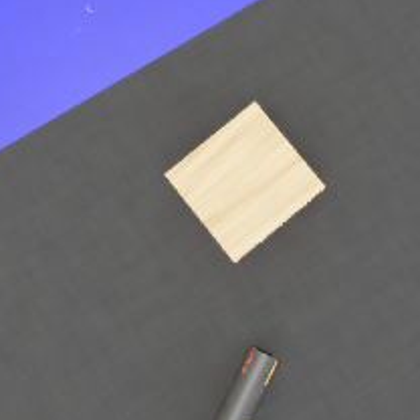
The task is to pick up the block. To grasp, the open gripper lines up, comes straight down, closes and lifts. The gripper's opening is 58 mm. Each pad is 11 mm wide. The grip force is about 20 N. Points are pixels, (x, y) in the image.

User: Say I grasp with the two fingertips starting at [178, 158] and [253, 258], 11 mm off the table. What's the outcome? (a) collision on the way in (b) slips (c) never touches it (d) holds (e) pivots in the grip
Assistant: d
